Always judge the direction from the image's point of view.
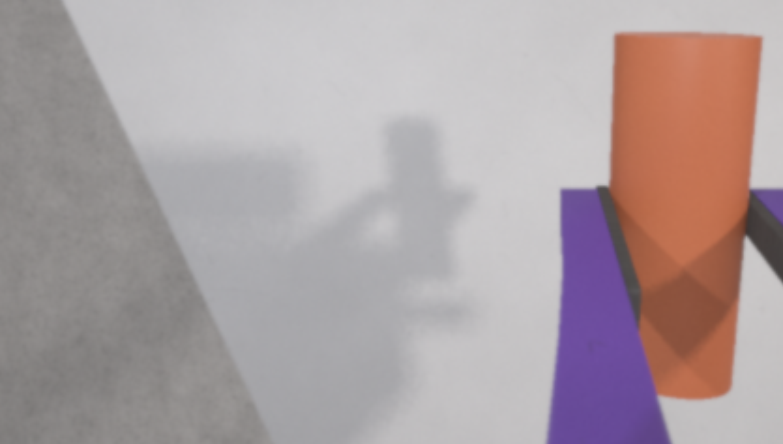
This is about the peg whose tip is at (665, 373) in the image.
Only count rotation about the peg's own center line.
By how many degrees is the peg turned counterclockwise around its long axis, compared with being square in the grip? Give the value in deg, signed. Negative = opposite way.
-18

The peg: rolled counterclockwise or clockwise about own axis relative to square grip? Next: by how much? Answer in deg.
clockwise, 18°
